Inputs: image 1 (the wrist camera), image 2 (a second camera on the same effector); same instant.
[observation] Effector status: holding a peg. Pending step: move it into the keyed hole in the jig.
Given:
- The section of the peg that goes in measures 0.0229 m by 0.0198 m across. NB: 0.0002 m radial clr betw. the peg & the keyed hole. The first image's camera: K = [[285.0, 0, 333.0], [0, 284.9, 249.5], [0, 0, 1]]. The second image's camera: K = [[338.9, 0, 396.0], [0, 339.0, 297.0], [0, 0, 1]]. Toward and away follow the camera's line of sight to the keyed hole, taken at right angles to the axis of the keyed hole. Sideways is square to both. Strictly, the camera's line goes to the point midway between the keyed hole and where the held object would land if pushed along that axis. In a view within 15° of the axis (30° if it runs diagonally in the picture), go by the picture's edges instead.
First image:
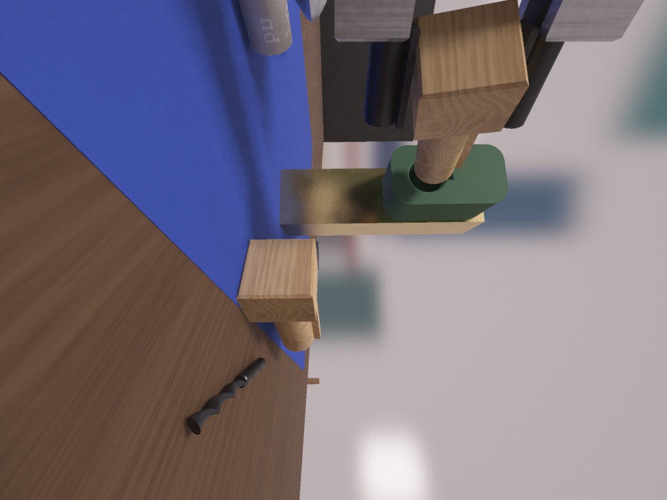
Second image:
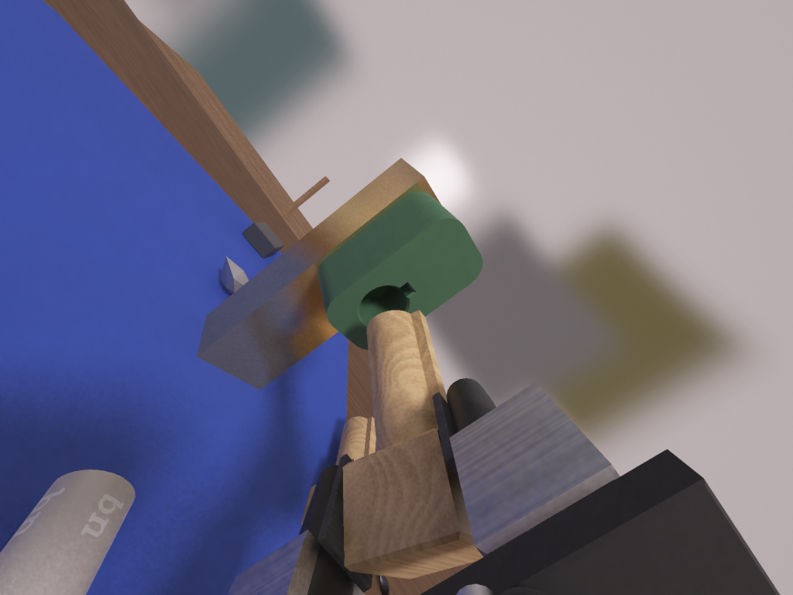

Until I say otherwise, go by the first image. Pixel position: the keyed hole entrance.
(427, 174)

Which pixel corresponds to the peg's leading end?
(433, 167)

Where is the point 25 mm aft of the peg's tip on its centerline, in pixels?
(441, 140)

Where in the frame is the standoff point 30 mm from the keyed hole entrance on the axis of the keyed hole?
(448, 144)

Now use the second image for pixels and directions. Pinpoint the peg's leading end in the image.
(392, 326)

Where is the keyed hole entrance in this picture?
(384, 308)

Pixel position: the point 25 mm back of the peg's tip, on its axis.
(401, 382)

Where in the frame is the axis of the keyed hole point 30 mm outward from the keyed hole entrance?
(407, 360)

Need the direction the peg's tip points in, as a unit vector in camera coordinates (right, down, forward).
[-0.13, -0.67, 0.73]

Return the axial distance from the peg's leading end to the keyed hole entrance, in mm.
10.7

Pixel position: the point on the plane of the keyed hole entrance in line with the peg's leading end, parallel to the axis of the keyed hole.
(384, 310)

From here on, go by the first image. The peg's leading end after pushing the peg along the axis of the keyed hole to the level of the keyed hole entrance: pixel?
(427, 176)

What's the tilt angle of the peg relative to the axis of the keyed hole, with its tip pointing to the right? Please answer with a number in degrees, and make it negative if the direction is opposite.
9

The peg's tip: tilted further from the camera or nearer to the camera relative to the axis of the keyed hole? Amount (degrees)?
7 degrees further

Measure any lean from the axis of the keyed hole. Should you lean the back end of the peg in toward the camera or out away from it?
away

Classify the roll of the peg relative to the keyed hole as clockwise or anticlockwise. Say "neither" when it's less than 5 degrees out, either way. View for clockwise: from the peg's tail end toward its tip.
neither

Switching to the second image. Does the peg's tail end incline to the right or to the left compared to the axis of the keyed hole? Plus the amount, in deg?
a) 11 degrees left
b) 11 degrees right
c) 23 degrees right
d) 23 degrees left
a

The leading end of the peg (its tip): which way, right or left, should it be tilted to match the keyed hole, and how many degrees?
Left, 11°
